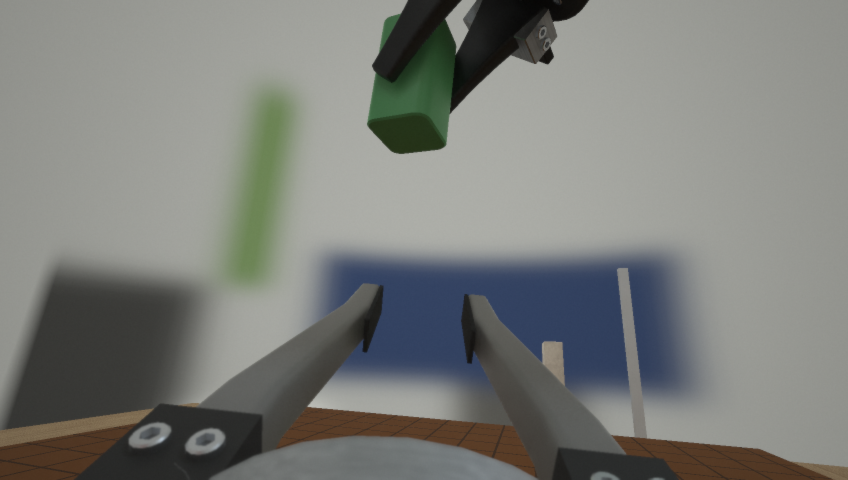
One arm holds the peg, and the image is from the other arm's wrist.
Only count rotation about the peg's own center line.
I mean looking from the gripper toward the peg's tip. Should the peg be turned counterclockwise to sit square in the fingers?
no
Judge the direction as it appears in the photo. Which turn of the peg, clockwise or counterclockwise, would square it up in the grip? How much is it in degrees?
counterclockwise, 9 deg
